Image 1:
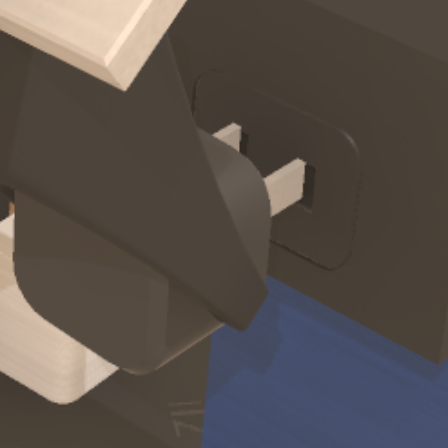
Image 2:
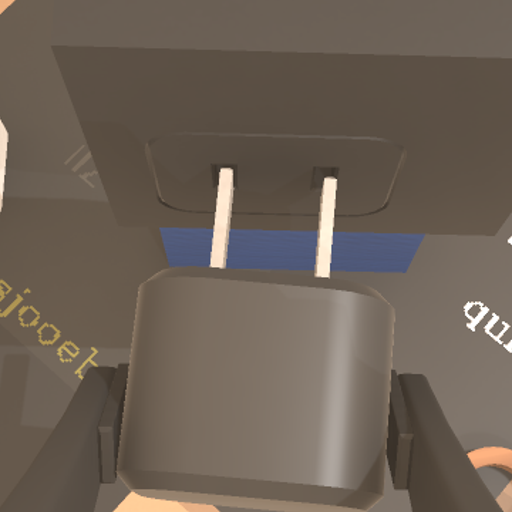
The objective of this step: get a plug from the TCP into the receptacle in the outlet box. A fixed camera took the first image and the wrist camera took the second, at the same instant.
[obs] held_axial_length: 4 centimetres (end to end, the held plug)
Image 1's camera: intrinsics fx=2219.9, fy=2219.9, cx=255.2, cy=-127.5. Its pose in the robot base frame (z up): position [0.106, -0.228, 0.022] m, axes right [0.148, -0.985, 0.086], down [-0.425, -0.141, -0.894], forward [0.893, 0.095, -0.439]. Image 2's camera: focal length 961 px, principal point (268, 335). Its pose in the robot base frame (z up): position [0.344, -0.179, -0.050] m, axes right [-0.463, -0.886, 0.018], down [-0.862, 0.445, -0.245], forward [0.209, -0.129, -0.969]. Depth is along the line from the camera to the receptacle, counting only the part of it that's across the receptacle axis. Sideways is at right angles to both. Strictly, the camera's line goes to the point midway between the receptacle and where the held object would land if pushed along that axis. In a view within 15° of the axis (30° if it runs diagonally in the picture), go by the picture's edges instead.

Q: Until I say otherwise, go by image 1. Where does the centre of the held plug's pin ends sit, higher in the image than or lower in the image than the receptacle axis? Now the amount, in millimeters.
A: 1.5 mm higher
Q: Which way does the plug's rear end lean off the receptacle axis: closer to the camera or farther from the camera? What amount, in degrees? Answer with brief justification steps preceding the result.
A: Tip at (269, 158)
30 mm back along its center line: (129, 242)
If it were straight, that would be at (140, 244)
The difference has a component of 8.5 px farther from the camera
At about 4.64 px/mm, that's 8.5 / 4.64 = 1.8 mm
Its rear end leans asin(1.8 / 30) = 3° that way, so its tip points closer to the camera
So: 3° farther
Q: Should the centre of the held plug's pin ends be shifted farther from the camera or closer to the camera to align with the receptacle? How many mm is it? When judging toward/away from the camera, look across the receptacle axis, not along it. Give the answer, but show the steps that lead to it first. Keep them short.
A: Image 1: tip at (269, 158), receptacle at (271, 169)
Image 2: tip at (278, 181), receptacle at (274, 178)
Let g be the gap along the axis, d the offset away from image 1's camera, and s the offset downward in image 1
s ≈ -1.5 mm
In image 1 it looks -0.6 mm out along the axis: 0.72 g + 0.69 d = -0.6
In image 2 it looks 0.5 mm across the axis (right is positive): -0.65 d + 0.76 s = 0.5
Solving: g = 1.6 mm, d = -2.5 mm
So: 2.5 mm farther
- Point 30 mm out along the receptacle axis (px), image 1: (143, 255)
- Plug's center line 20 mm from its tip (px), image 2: (263, 336)
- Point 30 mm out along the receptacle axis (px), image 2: (269, 410)
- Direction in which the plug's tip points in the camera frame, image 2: [0.09, -0.97, 0.22]
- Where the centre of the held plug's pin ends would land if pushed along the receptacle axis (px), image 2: (278, 169)
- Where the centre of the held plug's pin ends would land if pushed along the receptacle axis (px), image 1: (275, 154)
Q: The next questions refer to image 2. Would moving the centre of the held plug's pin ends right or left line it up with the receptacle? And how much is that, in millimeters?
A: 0.5 mm left
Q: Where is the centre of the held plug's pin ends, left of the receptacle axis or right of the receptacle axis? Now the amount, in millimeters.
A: 0.5 mm right
